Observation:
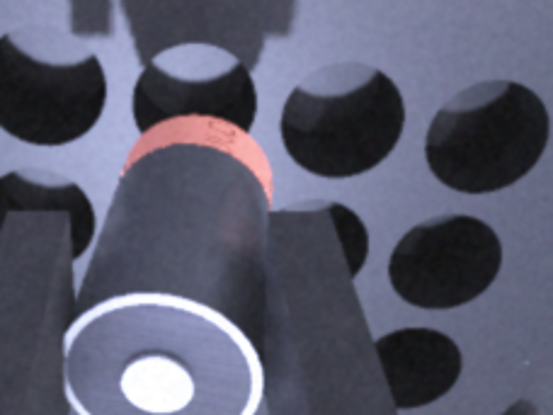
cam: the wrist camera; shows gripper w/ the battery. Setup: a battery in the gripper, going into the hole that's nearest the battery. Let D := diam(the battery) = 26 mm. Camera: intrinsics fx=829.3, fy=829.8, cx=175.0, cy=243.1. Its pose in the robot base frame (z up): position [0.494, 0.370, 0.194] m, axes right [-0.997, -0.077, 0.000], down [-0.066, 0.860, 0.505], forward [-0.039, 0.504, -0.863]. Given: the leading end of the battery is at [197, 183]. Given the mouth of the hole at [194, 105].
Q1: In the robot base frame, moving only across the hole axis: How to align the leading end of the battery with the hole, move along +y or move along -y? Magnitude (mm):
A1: 0 mm
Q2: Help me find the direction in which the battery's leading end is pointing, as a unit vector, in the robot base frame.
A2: [-0.11, -0.06, -0.99]
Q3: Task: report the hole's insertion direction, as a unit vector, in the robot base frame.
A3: [0.00, 0.00, -1.00]
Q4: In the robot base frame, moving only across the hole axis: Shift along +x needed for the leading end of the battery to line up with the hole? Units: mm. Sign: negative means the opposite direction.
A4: 0
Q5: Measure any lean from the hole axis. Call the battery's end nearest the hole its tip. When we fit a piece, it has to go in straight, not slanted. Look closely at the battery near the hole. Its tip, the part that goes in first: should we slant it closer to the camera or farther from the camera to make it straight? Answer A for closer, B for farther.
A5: B
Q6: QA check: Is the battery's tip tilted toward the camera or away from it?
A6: The tip is tilted 3° toward the camera.
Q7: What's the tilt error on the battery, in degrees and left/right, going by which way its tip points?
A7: 7° right
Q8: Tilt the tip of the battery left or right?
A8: Left
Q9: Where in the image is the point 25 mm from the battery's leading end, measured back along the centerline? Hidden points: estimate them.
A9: [181, 264]
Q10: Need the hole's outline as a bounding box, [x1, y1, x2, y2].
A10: [131, 43, 257, 162]
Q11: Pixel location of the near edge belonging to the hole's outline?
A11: [191, 43]
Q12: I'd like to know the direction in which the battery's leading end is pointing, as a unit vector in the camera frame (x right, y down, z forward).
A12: [0.12, -0.55, 0.83]
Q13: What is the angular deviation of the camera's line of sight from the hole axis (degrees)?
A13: 21
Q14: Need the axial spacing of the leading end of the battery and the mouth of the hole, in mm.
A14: 37
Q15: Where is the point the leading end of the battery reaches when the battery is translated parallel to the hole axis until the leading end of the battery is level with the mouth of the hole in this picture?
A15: [193, 106]
